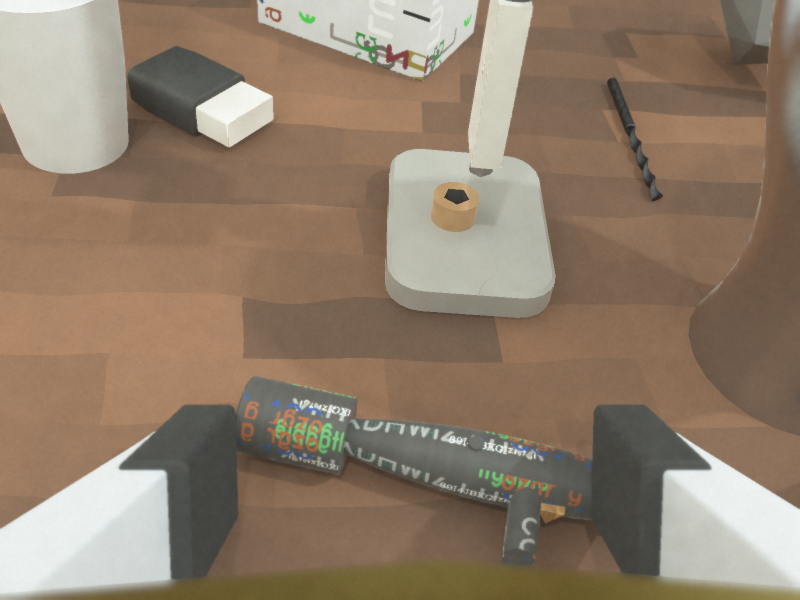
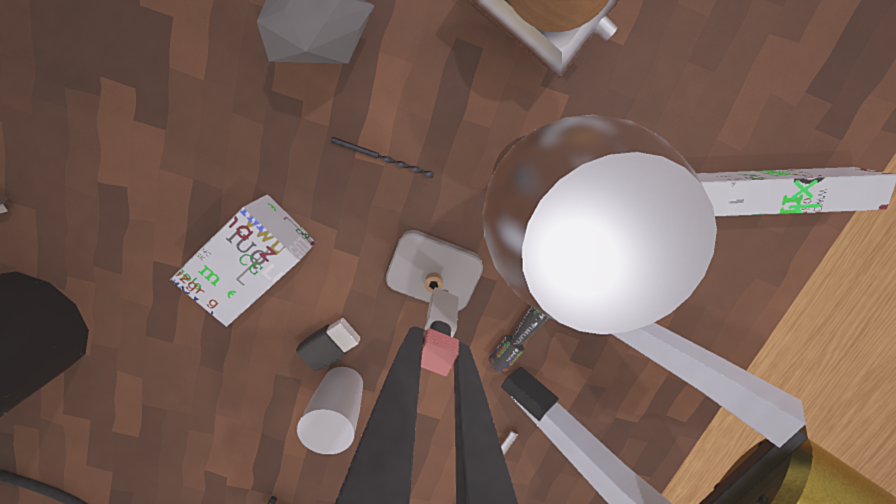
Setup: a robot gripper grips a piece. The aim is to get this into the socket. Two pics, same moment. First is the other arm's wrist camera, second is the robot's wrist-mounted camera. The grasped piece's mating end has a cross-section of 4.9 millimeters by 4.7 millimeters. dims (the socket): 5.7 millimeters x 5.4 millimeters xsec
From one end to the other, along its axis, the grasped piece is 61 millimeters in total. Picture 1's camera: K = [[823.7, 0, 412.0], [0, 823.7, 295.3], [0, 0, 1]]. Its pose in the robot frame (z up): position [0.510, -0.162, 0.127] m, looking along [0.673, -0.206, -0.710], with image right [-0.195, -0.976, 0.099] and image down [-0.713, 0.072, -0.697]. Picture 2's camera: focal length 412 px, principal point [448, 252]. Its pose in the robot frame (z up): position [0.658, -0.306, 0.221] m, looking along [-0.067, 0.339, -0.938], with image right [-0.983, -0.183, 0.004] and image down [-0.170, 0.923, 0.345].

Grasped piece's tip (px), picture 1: [480, 171]
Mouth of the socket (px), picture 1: [456, 196]
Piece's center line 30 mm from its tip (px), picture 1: [505, 34]
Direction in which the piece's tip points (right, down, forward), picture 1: [-0.10, 0.74, 0.67]
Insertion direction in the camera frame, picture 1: [-0.10, 0.70, 0.71]
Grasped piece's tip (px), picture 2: [445, 292]
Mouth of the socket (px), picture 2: [433, 285]
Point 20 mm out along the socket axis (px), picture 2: [432, 301]
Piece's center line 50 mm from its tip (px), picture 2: [438, 343]
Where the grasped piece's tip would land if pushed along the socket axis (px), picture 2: [445, 283]
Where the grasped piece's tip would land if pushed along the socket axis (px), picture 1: [471, 213]
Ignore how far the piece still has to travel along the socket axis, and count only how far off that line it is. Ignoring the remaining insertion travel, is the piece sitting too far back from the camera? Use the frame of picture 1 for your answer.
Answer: No.
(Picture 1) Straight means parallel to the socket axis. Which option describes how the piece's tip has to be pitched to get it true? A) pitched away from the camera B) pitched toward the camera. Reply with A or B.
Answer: A
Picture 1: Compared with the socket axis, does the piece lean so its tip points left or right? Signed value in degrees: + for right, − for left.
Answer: 1
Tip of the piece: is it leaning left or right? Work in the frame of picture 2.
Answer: Right.
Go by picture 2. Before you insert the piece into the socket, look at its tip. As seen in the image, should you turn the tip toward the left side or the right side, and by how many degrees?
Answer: The left side, 3 degrees
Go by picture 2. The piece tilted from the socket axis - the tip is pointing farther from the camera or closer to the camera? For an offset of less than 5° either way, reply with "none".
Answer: none
